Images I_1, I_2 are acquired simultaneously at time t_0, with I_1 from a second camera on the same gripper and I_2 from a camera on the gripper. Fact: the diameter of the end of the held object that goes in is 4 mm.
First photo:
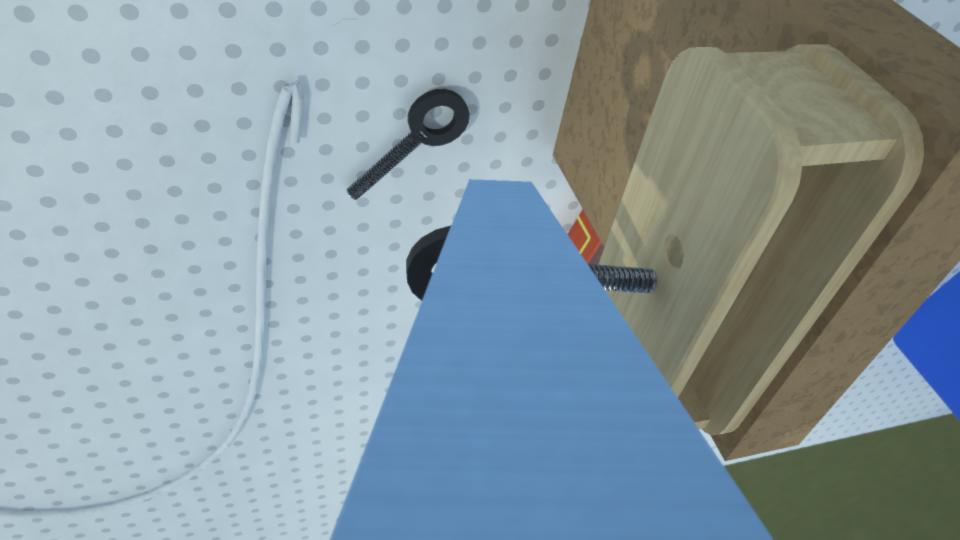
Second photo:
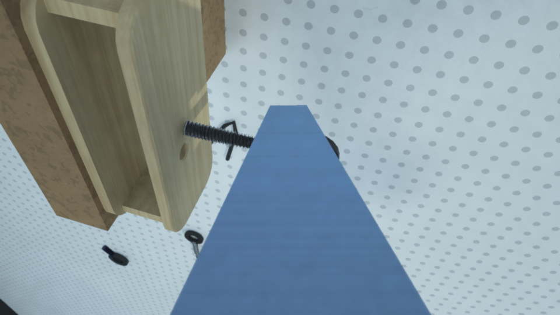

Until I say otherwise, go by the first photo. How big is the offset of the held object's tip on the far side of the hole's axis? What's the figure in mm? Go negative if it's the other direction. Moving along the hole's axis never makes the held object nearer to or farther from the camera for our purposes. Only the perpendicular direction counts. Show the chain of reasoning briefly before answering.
The first photo: leading end at [650, 281], hole at [673, 252]
The second photo: leading end at [185, 127], hole at [184, 151]
Let g be the gap along the axis, d the offset away from the first photo's camera, and s the offset downward in the first photo
s ≈ 3.8 mm
In the first photo it looks 3.7 mm out along the axis: 0.85 g + 0.53 d - 0.01 s = 3.7
In the second photo it looks -5.6 mm across the axis (down is positive): -0.98 d + 0.19 s = -5.6
Solving: g = 0.4 mm, d = 6.5 mm
Answer: 6.5
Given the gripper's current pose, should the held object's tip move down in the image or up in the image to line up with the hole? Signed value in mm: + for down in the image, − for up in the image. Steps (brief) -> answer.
Leading end at [650, 281], hole at [673, 252]
Gap along the axis ≈ 0.5 mm
Pushed straight in, it lands at [653, 280]
Its miss has a component of 25.5 px down in the image
Scale that way ≈ 6.74 px/mm
Offset = 25.5 / 6.74 = 3.8 mm
Answer: -3.8
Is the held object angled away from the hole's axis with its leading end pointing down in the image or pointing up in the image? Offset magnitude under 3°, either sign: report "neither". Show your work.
Leading end at [650, 281]
30 mm back along its center line: [460, 267]
If it were straight, that would be at [461, 306]
The difference has a component of 38.2 px up in the image
At about 7.11 px/mm, that's 38.2 / 7.11 = 5.4 mm
Its tail end leans asin(5.4 / 30) = 10° that way, so its leading end points down in the image
Answer: Down
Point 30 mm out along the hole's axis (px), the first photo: [474, 276]
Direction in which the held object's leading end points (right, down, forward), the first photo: [0.96, 0.07, 0.27]
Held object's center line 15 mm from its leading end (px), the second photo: [246, 141]
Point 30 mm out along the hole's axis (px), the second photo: [300, 182]
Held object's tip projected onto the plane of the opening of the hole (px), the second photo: [183, 127]
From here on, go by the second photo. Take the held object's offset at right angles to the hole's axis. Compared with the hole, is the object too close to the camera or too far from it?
Too close
